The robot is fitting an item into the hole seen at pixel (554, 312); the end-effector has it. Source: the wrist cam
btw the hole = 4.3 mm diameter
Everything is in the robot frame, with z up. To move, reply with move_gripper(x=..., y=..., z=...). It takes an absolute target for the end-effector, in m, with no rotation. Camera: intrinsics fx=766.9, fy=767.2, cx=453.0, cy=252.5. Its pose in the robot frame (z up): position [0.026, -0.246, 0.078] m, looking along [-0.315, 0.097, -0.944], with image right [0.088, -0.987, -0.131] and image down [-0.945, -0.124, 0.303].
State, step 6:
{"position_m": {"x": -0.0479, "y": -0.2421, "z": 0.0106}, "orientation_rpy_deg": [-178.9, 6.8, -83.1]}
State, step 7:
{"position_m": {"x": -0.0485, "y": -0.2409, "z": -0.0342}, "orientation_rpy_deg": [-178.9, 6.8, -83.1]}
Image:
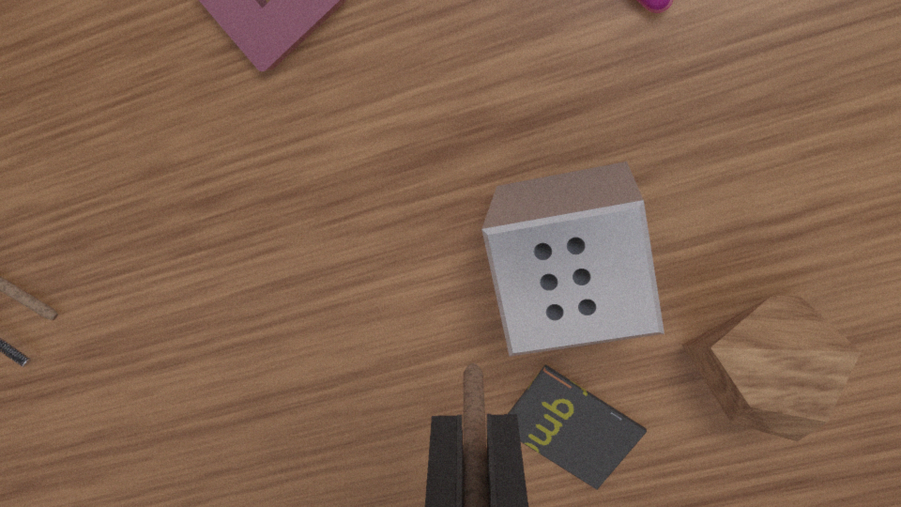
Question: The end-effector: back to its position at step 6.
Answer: move_gripper(x=-0.0479, y=-0.2421, z=0.0106)
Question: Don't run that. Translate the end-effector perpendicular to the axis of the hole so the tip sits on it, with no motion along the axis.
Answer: move_gripper(x=-0.0458, y=-0.2573, z=-0.0342)
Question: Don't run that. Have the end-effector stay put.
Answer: move_gripper(x=-0.0485, y=-0.2409, z=-0.0342)
